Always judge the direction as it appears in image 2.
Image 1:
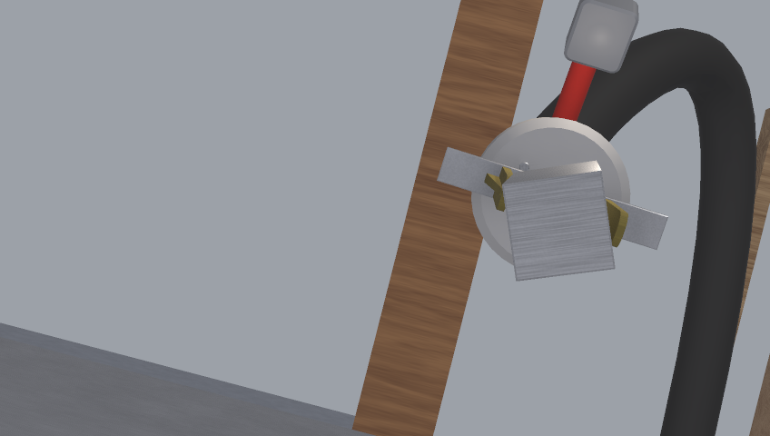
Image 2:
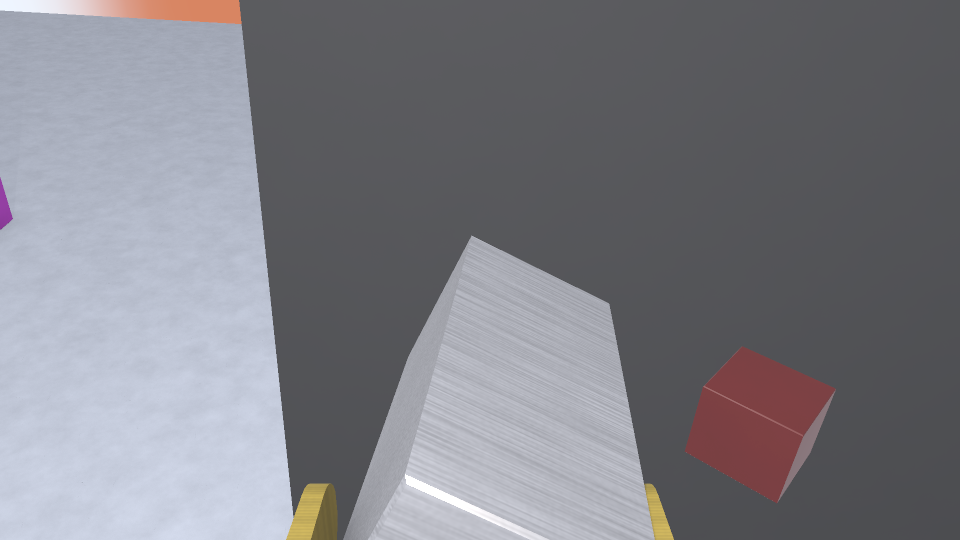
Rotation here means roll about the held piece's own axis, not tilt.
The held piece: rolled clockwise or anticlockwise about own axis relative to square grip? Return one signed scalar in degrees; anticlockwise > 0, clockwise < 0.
-26.2
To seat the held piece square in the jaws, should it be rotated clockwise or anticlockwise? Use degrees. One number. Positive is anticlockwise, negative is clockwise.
26.2
